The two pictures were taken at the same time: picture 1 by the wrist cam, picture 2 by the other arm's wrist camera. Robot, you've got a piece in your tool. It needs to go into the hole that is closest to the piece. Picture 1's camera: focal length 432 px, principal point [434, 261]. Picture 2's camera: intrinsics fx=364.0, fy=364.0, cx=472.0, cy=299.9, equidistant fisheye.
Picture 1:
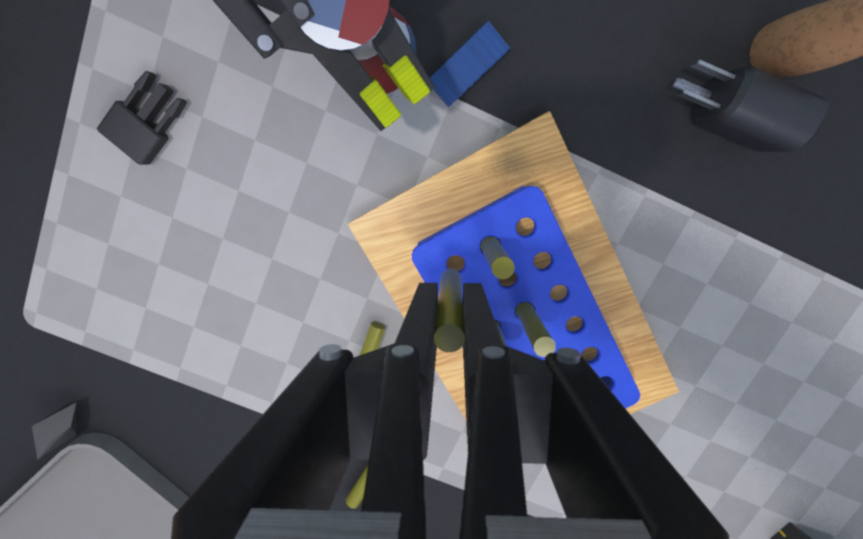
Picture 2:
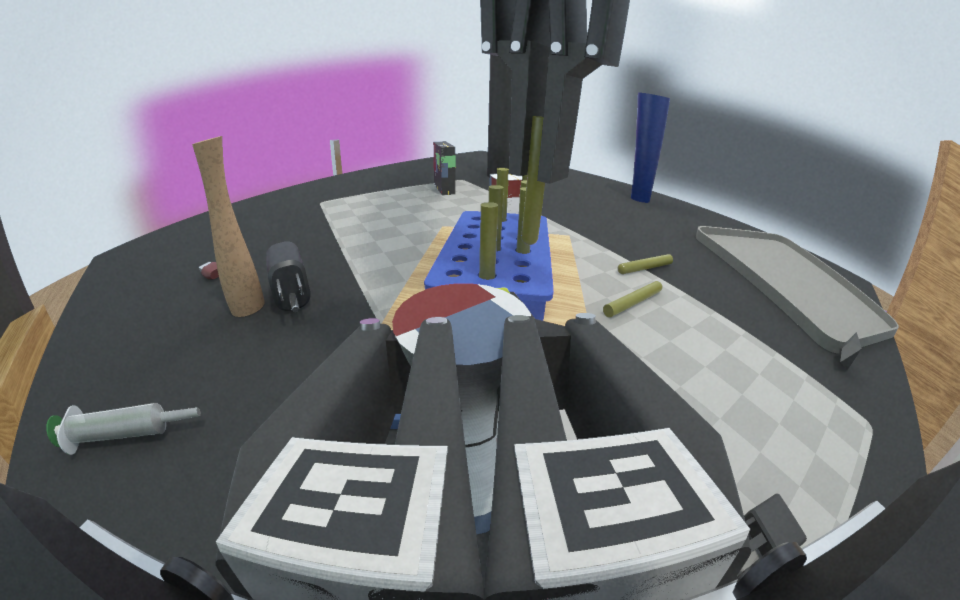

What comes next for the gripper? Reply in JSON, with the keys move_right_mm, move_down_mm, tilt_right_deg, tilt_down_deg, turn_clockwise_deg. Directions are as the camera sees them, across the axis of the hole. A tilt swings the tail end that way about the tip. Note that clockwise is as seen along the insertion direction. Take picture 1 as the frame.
{"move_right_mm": 2.9, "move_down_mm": 0.2, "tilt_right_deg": 2, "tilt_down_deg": 0, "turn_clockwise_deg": 0}
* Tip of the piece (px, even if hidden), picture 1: [450, 276]
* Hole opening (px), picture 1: [455, 264]
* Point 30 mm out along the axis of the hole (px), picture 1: [458, 283]
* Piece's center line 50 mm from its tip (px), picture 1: [449, 320]
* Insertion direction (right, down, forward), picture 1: [0.01, -0.24, 0.97]
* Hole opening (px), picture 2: [521, 278]
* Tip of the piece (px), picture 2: [528, 244]
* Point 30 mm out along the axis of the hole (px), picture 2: [525, 224]
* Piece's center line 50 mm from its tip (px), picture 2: [539, 145]
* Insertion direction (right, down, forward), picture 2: [-0.01, 0.85, 0.53]
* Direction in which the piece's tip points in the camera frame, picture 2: [-0.04, 0.84, 0.55]
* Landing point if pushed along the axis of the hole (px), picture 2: [525, 279]
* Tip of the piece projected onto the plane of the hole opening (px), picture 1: [449, 264]
